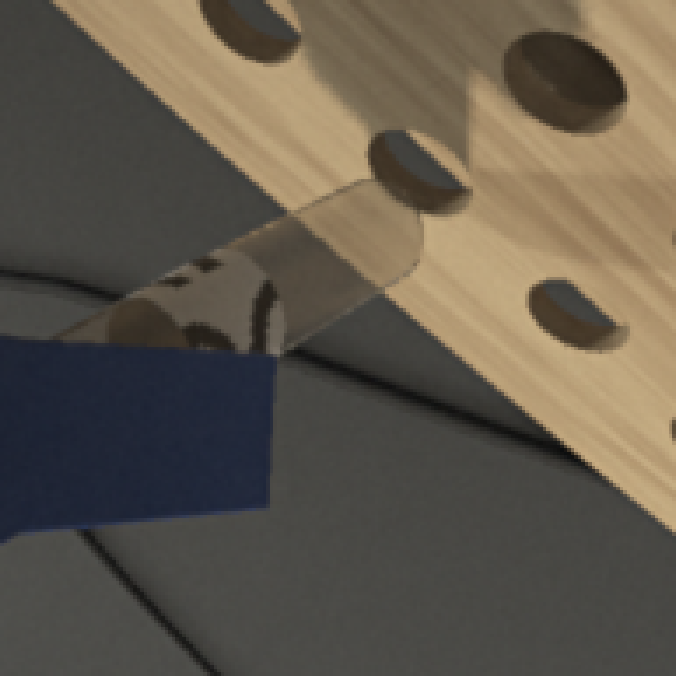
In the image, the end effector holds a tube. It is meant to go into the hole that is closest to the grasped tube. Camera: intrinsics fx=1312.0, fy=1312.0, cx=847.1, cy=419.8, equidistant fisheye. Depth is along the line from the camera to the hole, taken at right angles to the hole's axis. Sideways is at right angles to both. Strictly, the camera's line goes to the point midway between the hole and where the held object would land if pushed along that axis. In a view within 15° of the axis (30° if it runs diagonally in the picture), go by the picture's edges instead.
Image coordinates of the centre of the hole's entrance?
(418, 173)

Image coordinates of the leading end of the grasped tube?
(384, 227)

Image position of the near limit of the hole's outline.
(438, 142)

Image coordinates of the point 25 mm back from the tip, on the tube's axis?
(211, 323)

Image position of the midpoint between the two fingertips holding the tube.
(164, 420)

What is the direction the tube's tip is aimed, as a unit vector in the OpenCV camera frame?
[0.31, -0.43, 0.85]

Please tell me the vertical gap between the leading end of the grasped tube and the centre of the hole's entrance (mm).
5 mm

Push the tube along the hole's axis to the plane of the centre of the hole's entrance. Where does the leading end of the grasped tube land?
(407, 189)

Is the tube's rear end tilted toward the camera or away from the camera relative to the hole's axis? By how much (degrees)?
toward, 18°

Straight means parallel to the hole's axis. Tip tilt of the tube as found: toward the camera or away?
As found, the tip is tilted 18° away from the camera.

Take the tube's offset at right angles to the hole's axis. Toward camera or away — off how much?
3 mm away from the camera.

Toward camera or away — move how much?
3 mm toward the camera.
